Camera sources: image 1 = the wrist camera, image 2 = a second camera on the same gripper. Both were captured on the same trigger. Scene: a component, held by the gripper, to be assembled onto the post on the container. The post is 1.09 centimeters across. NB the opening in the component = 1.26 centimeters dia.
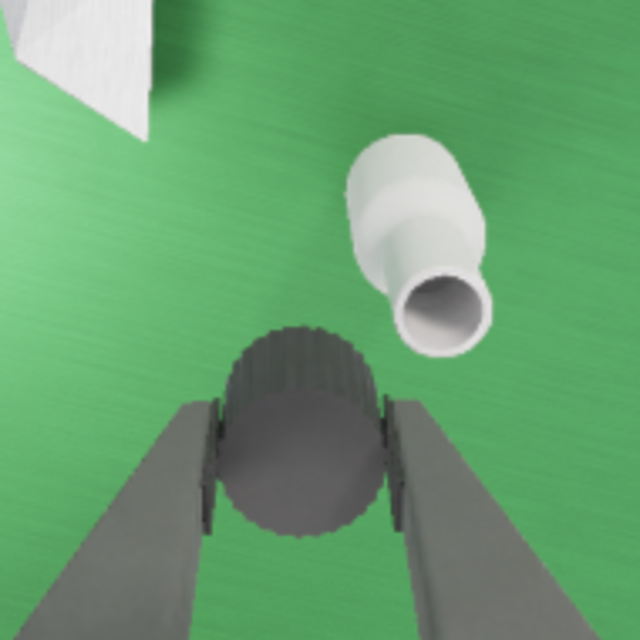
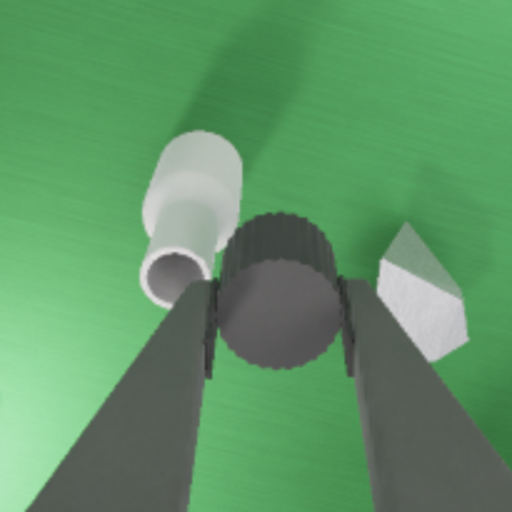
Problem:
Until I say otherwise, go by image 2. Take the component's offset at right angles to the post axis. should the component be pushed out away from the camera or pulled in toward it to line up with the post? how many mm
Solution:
pushed out away from the camera, 8.3 mm
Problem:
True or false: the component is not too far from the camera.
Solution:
True
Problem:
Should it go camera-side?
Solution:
No.
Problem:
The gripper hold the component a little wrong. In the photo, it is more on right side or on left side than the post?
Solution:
Right side
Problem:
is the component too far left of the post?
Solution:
no
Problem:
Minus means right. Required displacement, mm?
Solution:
14.8 mm
